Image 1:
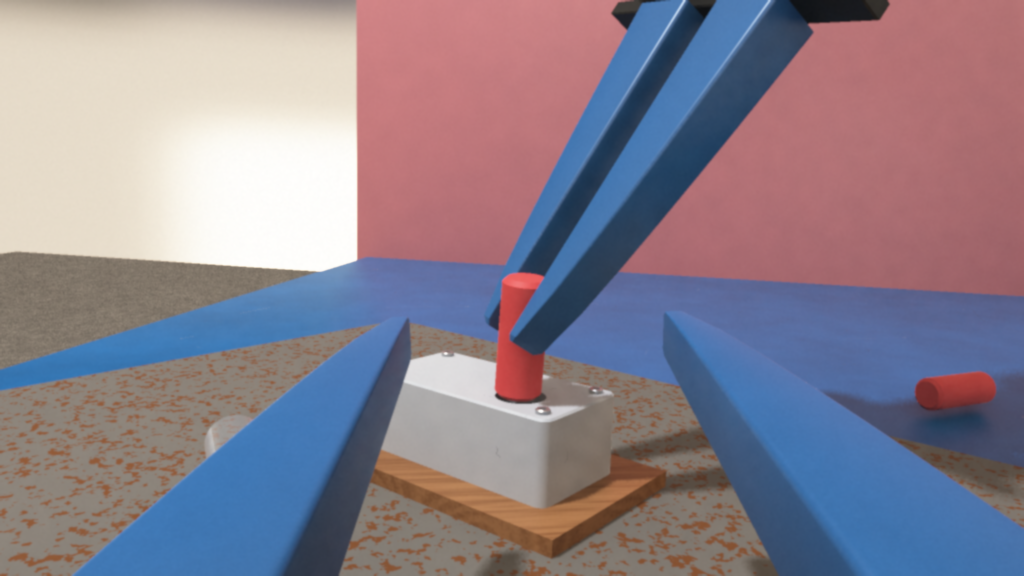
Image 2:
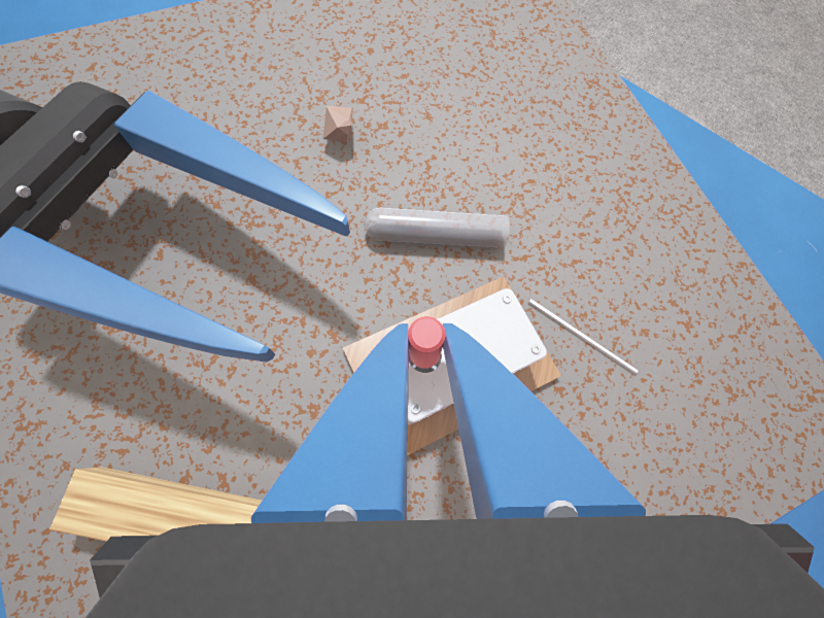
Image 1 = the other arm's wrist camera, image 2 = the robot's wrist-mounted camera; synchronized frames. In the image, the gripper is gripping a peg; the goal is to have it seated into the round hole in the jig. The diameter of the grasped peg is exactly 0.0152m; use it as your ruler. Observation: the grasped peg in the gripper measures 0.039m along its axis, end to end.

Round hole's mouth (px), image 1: (520, 396)
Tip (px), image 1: (517, 394)
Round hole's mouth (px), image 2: (424, 355)
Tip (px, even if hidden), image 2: (425, 353)
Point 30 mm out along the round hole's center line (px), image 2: (432, 341)
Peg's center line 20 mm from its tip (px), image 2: (425, 344)
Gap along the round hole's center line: 0.7 mm
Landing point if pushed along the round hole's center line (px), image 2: (424, 353)
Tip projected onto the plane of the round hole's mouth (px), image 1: (517, 396)
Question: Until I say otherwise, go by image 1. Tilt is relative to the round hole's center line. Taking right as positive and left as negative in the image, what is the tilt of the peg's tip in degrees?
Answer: -2°
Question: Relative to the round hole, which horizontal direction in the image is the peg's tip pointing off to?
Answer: Left
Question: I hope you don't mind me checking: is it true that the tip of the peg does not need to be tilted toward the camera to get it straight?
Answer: No
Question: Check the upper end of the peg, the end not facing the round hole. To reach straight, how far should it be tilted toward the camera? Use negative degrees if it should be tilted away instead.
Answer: -5°
